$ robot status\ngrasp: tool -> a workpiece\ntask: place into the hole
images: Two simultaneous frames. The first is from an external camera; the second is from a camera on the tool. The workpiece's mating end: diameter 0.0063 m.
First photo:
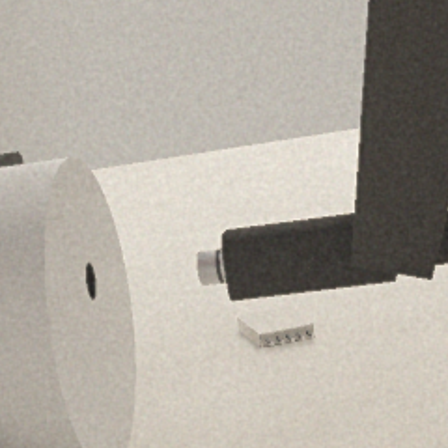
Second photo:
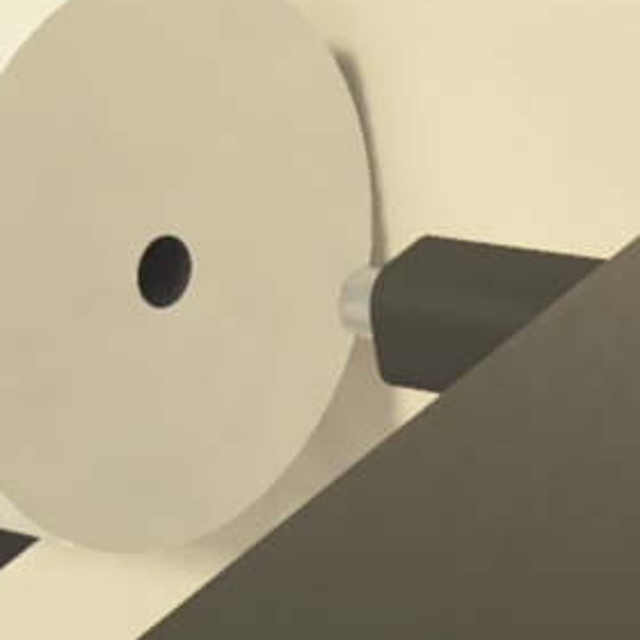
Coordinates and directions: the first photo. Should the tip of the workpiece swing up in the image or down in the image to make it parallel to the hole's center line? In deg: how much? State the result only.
0°

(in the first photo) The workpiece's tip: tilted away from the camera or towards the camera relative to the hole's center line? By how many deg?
0°
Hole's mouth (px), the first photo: (91, 281)
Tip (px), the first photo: (200, 268)
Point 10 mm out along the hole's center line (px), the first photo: (143, 274)
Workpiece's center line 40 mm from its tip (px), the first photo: (421, 240)
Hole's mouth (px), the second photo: (165, 271)
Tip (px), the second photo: (358, 300)
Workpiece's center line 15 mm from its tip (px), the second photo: (510, 324)
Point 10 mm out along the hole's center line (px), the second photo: (255, 285)
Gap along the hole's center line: 20.6 mm
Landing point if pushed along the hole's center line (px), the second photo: (167, 270)
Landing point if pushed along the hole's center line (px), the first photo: (91, 282)

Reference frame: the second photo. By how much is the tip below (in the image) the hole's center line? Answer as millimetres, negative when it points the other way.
-0.1
